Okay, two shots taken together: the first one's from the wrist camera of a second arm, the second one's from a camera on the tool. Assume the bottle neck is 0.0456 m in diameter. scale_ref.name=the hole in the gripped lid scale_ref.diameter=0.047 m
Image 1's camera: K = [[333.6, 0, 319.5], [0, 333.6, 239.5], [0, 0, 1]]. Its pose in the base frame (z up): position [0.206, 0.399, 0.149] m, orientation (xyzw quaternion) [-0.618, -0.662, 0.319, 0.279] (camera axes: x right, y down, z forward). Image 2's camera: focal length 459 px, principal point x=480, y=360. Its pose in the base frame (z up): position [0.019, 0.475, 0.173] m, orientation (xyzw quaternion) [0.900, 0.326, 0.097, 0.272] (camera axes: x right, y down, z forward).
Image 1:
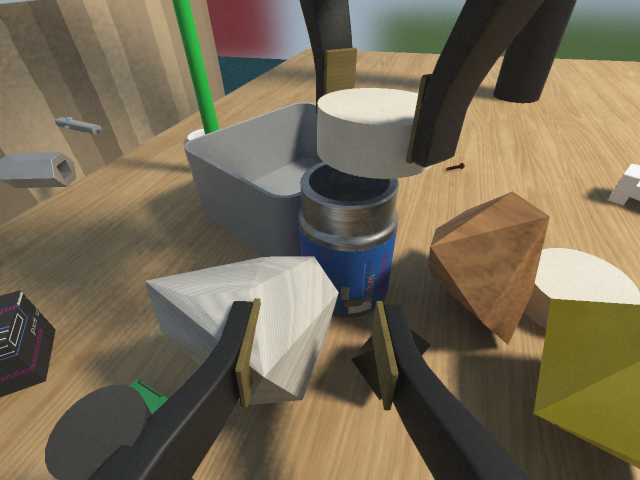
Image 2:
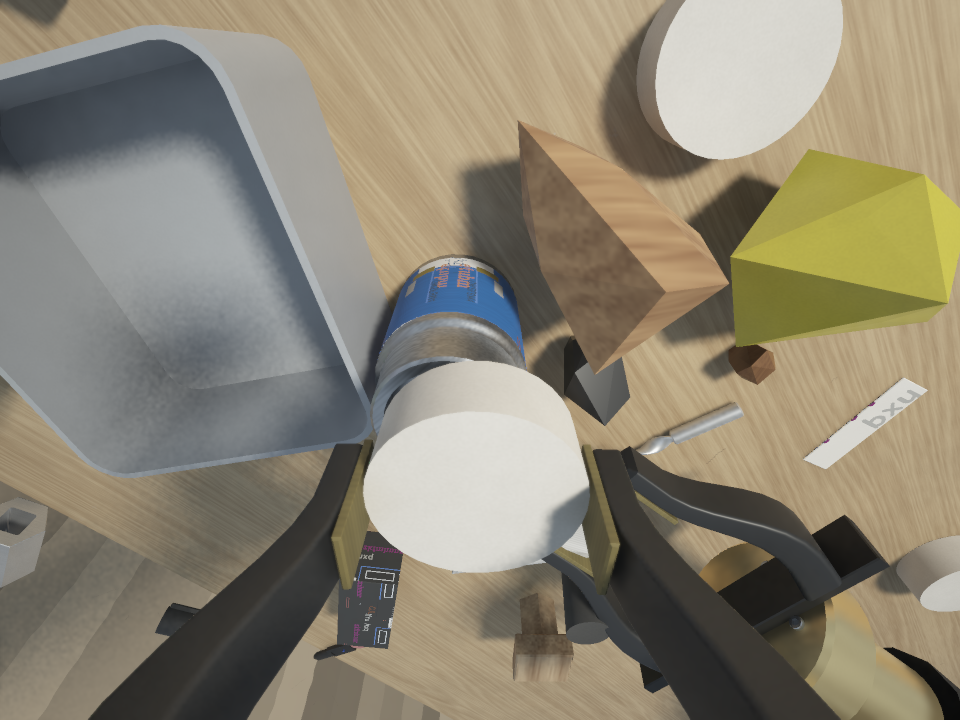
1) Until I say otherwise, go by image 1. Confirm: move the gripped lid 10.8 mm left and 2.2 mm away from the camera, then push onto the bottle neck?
Not yet. Tilt the gripped lid's tail end 2° left and 2° toward the camera, pivoting on its leading end. Then make that move, and guide it straight on.
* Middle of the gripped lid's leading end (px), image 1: x=375, y=151
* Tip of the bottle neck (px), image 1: x=349, y=179
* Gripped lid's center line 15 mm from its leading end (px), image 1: x=379, y=116
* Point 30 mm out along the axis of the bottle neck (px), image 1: x=351, y=114
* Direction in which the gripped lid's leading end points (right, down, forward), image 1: [-0.01, 0.79, 0.61]
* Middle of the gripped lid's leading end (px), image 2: x=477, y=443
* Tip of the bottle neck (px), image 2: x=447, y=423
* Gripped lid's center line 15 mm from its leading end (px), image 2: x=476, y=486
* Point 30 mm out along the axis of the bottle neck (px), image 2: x=439, y=507
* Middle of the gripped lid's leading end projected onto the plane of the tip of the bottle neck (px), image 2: x=478, y=405
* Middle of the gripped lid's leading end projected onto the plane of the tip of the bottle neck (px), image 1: x=372, y=182
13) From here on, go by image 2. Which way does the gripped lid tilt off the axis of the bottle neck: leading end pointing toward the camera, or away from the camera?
Away
